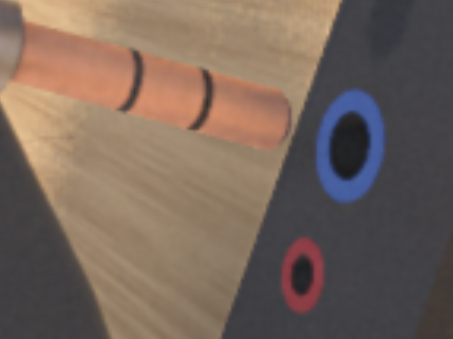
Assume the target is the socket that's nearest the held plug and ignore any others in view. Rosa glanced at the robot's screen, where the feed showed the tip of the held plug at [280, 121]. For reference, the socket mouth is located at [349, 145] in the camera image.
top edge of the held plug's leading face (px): [284, 100]
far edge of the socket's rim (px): [329, 140]
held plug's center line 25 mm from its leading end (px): [51, 60]
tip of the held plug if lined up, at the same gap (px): [282, 127]
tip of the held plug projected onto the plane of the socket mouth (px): [346, 139]
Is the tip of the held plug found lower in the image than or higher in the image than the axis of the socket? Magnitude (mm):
higher, 1 mm
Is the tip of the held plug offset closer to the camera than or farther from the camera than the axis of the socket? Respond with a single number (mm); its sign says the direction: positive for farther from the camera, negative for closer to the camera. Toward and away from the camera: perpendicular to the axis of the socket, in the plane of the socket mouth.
+1
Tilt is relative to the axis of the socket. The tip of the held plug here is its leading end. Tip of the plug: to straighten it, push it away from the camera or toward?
Away
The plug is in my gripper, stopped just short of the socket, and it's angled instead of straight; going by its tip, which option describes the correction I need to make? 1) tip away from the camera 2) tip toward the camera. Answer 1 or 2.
1
